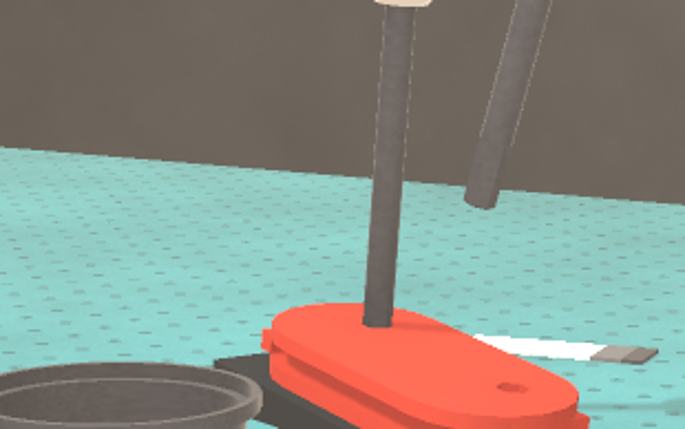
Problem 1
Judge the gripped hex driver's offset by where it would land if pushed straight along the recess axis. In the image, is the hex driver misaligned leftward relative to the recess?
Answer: Yes
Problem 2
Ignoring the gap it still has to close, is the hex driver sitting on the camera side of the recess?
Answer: Yes
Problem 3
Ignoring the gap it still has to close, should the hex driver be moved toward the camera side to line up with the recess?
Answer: No
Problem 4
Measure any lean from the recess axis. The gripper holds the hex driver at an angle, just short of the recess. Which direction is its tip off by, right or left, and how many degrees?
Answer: Left, 10.0 degrees
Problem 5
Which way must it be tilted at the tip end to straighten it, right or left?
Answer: right
